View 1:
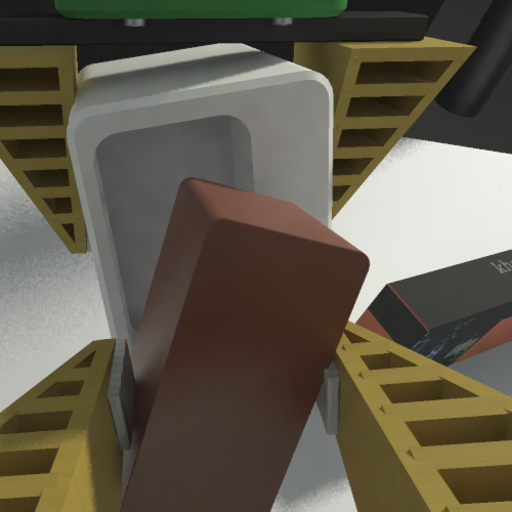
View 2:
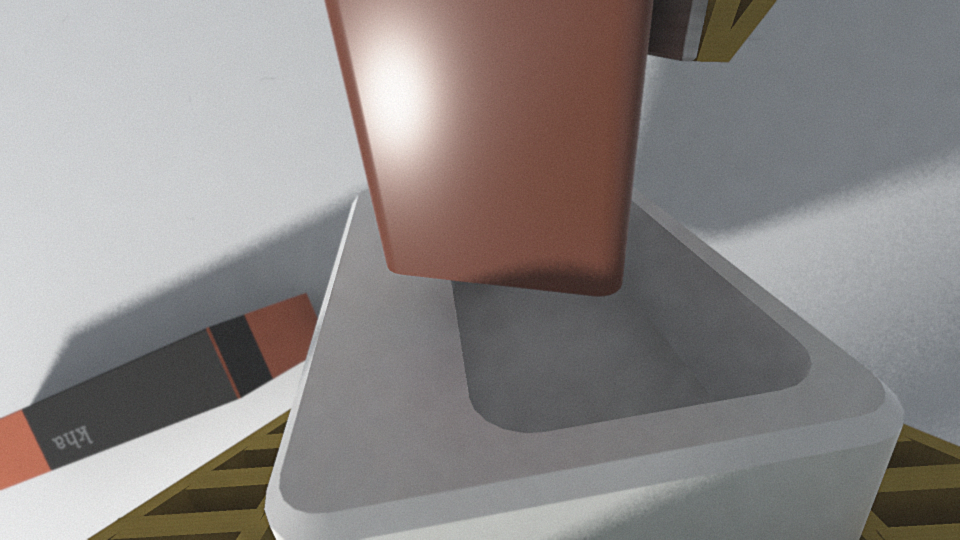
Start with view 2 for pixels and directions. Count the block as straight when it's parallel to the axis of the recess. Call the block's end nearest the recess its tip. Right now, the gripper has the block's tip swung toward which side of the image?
Left

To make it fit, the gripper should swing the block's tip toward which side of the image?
Right

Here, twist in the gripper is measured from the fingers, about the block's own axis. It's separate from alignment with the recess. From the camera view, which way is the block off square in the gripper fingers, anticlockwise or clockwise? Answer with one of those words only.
clockwise

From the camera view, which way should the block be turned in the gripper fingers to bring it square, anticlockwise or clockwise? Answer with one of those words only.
anticlockwise

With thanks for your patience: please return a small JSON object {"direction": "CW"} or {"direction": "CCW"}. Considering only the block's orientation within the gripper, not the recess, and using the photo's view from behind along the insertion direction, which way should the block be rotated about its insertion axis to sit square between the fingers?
{"direction": "CCW"}

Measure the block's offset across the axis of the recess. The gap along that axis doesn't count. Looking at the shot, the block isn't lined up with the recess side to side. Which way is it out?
Left

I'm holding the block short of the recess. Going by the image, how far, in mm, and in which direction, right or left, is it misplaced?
2 mm, left

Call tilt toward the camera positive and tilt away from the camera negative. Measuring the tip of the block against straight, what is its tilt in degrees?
-8°

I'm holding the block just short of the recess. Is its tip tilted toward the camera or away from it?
Away from the camera.

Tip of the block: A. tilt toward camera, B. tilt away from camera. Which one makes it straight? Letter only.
A

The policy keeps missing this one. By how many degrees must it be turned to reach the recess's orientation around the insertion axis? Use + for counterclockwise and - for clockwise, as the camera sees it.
24°

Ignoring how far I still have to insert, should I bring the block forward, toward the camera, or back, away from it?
I should bring it forward.
